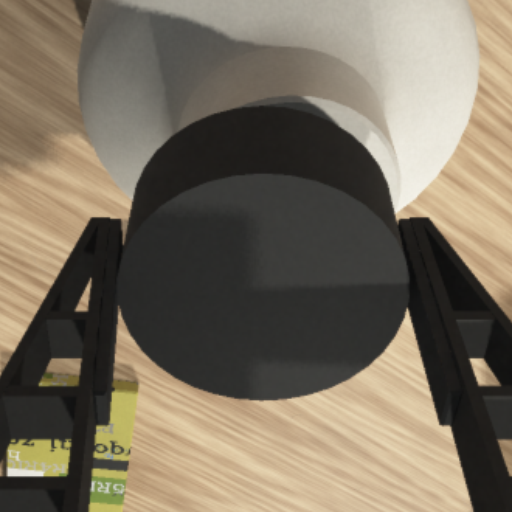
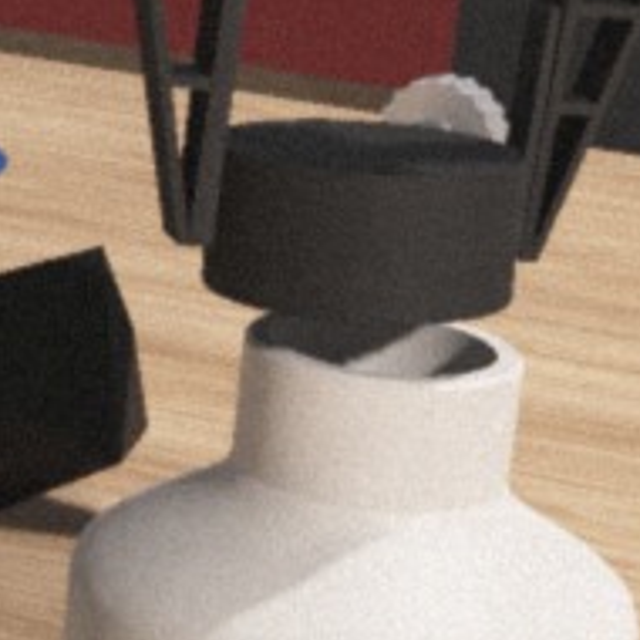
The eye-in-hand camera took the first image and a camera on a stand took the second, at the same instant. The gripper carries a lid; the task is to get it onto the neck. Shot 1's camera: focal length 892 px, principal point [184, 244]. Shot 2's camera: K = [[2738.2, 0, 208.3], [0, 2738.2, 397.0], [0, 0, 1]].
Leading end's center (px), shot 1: [260, 221]
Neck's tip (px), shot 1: [287, 198]
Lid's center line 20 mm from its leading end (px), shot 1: [261, 291]
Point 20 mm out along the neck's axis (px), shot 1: [294, 265]
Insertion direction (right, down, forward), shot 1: [0.03, -0.62, 0.78]
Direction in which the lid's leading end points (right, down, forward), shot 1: [0.06, -0.59, 0.81]
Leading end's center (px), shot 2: [356, 288]
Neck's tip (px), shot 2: [384, 342]
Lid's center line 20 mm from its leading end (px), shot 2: [365, 157]
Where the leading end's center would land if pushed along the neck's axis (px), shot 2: [349, 340]
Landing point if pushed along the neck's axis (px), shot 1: [258, 195]
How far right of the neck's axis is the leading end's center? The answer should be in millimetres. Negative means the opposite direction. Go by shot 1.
-5.3
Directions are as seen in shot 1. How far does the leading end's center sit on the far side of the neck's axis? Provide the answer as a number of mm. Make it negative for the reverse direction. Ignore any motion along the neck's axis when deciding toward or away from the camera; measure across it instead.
-1.2
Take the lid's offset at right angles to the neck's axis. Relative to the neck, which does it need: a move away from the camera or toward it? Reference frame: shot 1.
away
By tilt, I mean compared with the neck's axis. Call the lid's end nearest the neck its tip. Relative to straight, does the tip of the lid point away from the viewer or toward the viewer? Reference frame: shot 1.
away
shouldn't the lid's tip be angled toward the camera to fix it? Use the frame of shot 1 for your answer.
yes
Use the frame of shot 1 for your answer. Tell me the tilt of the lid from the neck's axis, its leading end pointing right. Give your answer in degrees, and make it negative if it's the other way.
+2
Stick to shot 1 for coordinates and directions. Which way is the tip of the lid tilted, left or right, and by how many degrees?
Right, 2 degrees
